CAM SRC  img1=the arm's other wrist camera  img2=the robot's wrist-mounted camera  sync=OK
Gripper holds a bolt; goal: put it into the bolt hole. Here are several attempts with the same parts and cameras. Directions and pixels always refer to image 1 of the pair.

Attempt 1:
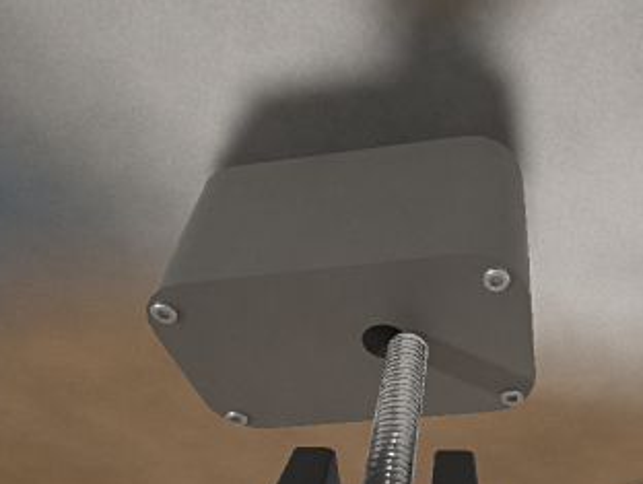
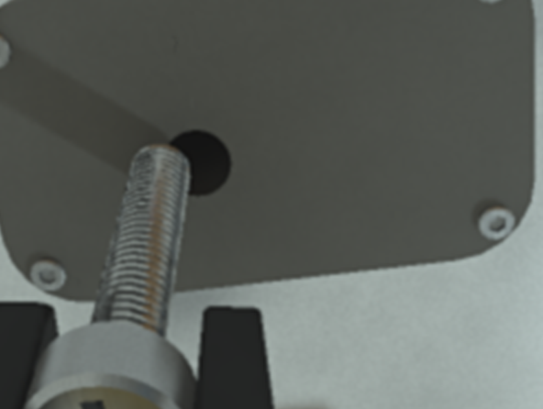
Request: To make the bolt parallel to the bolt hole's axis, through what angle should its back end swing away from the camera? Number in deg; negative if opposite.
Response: 8
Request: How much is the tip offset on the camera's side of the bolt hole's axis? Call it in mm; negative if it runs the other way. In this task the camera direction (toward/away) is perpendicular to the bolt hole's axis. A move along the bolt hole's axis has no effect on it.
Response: 1.1
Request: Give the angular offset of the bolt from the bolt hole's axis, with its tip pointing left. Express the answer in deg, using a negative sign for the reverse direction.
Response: -2
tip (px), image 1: (408, 348)

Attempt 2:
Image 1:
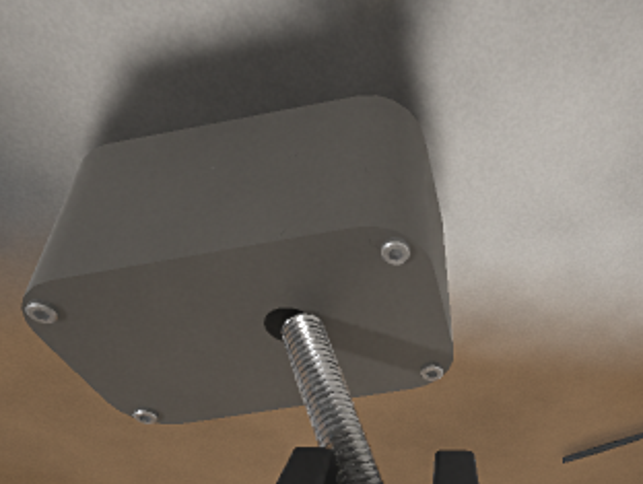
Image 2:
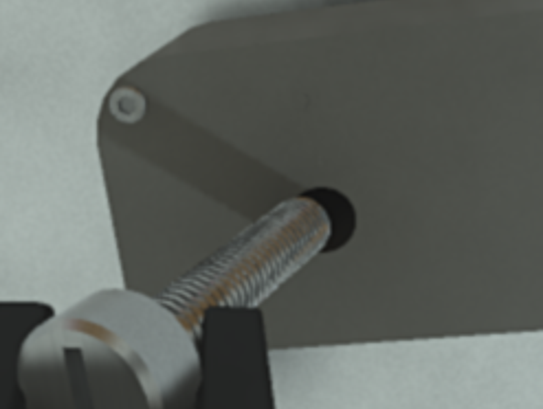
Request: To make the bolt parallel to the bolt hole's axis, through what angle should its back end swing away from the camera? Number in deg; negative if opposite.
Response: 6
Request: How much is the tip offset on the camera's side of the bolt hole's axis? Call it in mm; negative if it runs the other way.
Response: 1.0
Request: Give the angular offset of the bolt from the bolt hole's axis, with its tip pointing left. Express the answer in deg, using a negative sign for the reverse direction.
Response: 17
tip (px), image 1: (302, 328)
